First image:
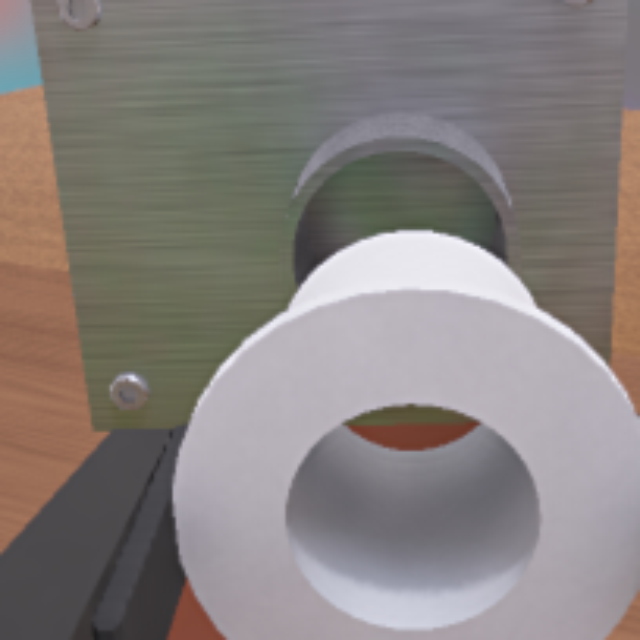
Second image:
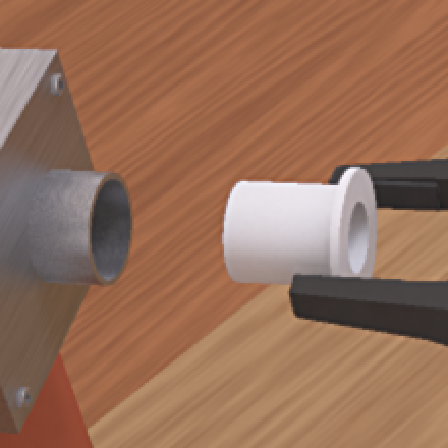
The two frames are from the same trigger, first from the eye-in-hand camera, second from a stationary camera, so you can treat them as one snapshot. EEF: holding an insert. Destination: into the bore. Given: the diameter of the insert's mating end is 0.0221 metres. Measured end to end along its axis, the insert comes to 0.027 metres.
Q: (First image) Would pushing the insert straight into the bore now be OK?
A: No. Shift the insert 1 mm left. Then push it straight in.
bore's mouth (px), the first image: (399, 259)
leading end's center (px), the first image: (411, 364)
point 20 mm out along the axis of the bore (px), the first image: (397, 323)
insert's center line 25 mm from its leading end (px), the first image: (412, 508)
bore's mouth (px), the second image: (111, 229)
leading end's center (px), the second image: (240, 232)
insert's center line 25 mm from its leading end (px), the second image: (350, 237)
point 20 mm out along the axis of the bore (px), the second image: (197, 233)
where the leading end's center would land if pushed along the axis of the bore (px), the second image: (113, 226)
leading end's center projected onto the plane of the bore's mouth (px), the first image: (411, 260)
